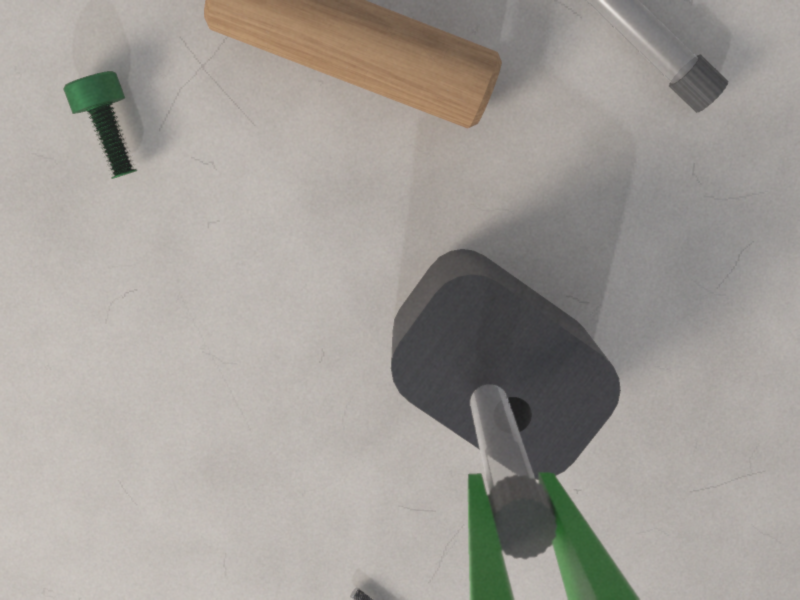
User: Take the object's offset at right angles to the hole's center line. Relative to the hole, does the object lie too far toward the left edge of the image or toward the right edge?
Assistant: It lies too far toward the left edge.

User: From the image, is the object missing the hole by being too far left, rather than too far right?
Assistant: Yes

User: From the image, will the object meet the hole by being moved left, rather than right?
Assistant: No

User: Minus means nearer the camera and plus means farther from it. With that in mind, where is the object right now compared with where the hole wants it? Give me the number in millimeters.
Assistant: -8.2 mm

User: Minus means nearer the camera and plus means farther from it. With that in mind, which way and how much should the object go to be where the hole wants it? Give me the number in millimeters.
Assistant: +8.2 mm
